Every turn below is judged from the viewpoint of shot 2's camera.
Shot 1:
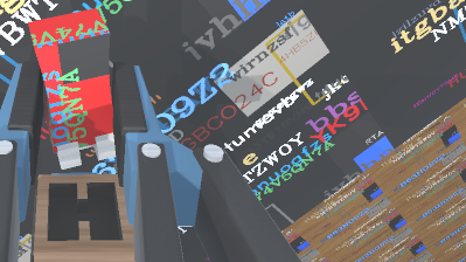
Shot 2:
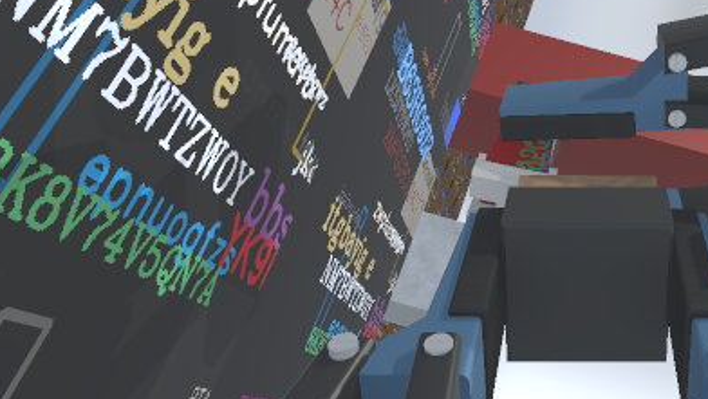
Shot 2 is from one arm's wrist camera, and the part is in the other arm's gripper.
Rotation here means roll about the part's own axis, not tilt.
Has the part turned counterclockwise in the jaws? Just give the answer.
no
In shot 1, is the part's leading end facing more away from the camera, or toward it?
away
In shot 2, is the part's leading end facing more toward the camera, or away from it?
toward
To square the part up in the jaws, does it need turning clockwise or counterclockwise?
counterclockwise
